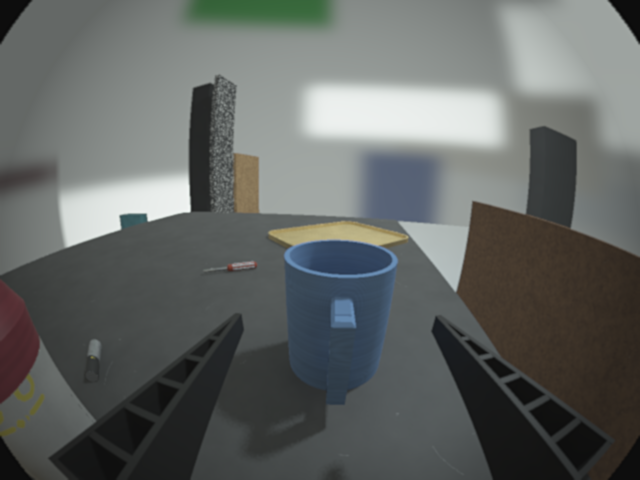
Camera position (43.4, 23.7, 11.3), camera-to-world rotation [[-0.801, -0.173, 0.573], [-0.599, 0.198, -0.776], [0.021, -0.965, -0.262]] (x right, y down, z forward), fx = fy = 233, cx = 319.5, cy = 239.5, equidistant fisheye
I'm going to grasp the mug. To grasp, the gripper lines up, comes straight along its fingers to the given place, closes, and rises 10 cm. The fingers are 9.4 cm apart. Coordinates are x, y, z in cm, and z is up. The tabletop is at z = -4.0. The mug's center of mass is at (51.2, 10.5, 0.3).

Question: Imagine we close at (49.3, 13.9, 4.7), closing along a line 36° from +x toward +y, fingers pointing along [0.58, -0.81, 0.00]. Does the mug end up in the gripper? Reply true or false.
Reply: true
